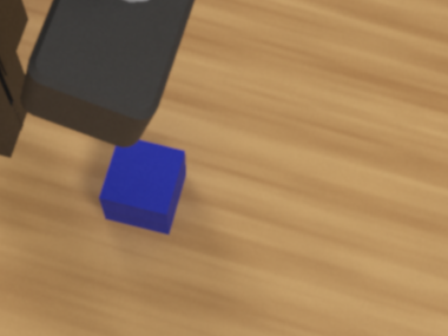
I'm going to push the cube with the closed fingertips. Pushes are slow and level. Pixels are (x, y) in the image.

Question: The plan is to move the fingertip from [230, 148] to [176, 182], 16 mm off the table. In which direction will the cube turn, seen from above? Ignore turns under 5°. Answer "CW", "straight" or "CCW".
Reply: straight
